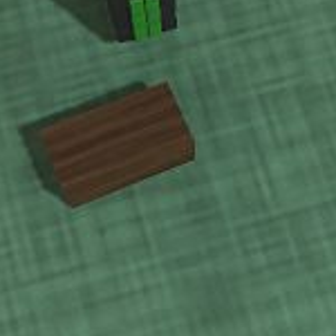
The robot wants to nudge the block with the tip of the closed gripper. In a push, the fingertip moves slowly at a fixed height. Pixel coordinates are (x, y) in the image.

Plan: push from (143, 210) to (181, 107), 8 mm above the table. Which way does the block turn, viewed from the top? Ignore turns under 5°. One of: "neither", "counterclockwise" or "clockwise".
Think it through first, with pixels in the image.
In the image, it goes mostly up.
The center of mass is at (118, 145).
The push's line passes right of the center of mass.
Pushing up, right of the center of mass, turns it counterclockwise.
Answer: counterclockwise
